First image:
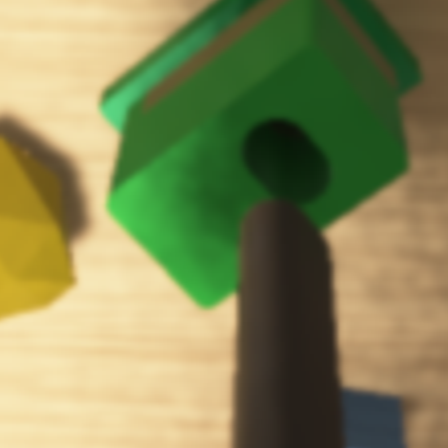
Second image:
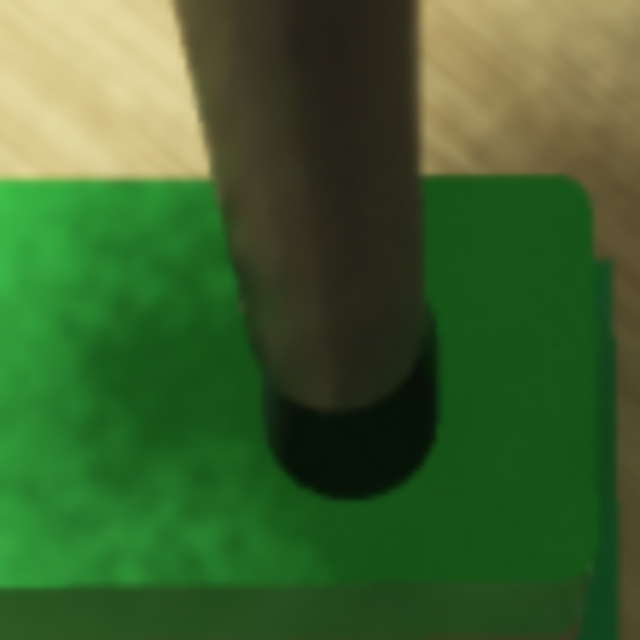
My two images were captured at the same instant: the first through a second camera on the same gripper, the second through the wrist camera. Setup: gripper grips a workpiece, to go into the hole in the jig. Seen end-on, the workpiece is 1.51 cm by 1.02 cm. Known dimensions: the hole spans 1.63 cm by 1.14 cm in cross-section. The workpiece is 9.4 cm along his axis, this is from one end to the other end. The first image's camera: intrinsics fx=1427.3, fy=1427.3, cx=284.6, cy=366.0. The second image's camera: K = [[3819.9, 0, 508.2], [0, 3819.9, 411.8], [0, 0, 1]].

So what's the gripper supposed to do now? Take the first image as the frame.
It's lined up and straight, so push it straight in.
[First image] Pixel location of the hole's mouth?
(286,162)
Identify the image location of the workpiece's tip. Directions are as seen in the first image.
(286,243)
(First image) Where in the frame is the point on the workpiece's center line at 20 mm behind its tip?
(287,314)
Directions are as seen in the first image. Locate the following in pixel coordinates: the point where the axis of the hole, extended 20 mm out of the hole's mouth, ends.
(287,220)
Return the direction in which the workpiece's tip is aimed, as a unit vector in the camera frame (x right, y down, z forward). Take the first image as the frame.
[-0.01, -0.54, 0.84]
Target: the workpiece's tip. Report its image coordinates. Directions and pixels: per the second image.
(335,282)
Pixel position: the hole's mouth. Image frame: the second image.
(350,377)
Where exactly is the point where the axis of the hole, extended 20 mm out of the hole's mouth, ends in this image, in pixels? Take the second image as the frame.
(342,309)
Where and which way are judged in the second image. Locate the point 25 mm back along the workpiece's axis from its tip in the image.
(323,172)
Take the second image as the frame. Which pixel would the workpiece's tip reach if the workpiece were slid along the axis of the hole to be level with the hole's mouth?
(347,376)
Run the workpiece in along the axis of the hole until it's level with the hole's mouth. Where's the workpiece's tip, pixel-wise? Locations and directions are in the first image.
(285,163)
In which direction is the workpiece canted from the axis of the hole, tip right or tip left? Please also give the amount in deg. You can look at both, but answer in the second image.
0.2° left
